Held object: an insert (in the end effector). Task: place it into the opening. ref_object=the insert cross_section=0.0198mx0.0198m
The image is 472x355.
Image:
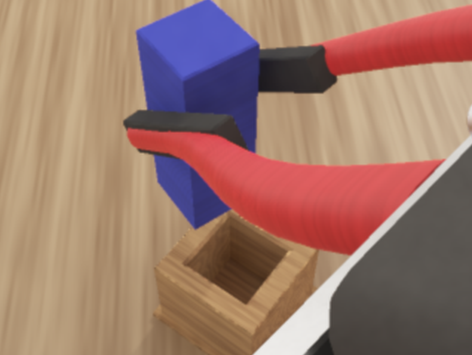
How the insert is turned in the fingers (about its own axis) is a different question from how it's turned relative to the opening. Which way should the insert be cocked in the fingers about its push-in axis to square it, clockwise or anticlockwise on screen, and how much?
anticlockwise, 11°
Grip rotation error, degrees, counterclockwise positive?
-11°
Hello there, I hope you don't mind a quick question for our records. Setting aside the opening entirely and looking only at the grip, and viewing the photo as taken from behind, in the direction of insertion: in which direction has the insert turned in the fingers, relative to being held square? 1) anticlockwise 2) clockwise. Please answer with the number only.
2
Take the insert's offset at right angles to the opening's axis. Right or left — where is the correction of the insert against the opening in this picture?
Right
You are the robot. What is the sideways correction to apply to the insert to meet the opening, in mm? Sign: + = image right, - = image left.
+8.6 mm
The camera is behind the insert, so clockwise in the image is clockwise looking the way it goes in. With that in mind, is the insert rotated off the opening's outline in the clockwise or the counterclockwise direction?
It's rotated off in the clockwise direction.
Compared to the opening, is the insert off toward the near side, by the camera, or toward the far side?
Toward the far side, 13.0 mm.
